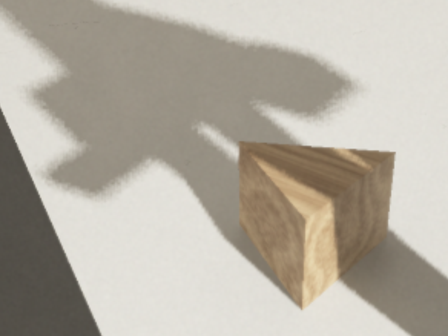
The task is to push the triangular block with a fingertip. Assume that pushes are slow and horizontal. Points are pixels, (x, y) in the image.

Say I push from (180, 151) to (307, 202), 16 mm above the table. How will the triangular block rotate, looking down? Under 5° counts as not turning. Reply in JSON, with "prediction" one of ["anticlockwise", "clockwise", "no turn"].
{"prediction": "no turn"}
